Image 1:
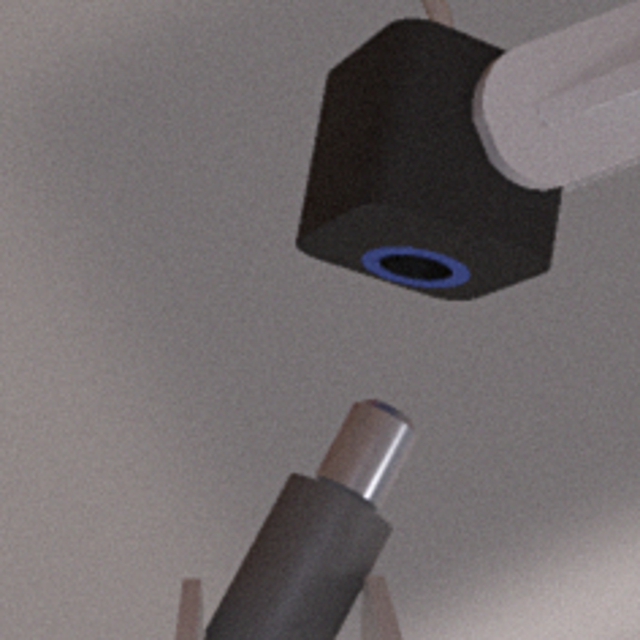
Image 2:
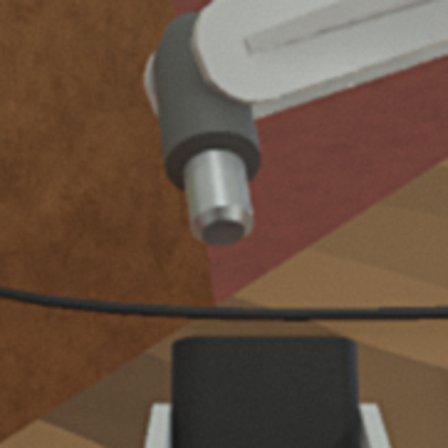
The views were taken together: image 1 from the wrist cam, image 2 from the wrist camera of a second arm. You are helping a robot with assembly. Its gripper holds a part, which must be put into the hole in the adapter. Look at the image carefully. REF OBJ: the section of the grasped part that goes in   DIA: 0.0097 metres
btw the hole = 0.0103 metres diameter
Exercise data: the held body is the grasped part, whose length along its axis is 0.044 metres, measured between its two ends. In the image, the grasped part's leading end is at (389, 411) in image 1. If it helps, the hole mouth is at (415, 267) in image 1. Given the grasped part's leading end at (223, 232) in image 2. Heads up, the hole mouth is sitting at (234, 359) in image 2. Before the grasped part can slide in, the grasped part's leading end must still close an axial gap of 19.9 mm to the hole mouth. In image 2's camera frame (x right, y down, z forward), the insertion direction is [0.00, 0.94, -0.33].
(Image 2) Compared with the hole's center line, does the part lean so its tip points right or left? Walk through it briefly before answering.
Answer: Tip at (223, 232)
30 mm back along its center line: (202, 92)
If it were straight, that would be at (223, 59)
The difference has a component of 22.2 px left
At about 6.1 px/mm, that's 22.2 / 6.1 = 3.6 mm
Its rear end leans asin(3.6 / 30) = 7° that way, so its tip points right
Final answer: Right
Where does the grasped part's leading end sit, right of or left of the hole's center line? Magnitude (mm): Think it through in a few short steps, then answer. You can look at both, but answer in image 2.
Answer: Tip at (223, 232), hole at (234, 359)
Gap along the axis ≈ 19.9 mm
Pushed straight in, it lands at (223, 358)
Its miss has a component of 11.6 px left
Scale that way ≈ 6.76 px/mm
Offset = 11.6 / 6.76 = 1.7 mm
Final answer: 1.7 mm left
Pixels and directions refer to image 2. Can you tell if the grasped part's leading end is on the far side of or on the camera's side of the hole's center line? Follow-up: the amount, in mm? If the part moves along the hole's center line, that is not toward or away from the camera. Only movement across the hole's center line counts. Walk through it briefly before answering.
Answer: Image 2: tip at (223, 232), hole at (234, 359)
Image 1: tip at (389, 411), hole at (415, 267)
Let g be the gap along the axis, d the offset away from image 2's camera, and s the offset to the right in image 2
s ≈ -1.7 mm
In image 2 it looks 19.3 mm out along the axis: 0.96 g - 0.27 d = 19.3
In image 1 it looks -0.1 mm across the axis (right is positive): -0.89 d + 0.45 s = -0.1
Solving: g = 19.9 mm, d = -0.7 mm
Final answer: 0.7 mm to the camera's side
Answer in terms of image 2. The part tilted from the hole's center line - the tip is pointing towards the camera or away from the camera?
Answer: Towards
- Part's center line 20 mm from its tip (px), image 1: (319, 542)
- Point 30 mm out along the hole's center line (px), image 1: (378, 483)
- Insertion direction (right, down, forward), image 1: [0.18, -0.97, 0.19]
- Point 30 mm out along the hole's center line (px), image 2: (234, 174)
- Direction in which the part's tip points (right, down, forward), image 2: [0.12, 0.80, -0.58]
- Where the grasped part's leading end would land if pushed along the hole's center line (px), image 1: (413, 271)
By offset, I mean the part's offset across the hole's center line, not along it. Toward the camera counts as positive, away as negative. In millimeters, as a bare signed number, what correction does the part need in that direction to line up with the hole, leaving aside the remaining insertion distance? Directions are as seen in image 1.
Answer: 1.8
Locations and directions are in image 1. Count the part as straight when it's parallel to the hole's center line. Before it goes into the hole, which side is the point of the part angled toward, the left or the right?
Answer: It's angled toward the right.
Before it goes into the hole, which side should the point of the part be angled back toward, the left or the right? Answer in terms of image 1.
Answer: It should be angled back toward the left.
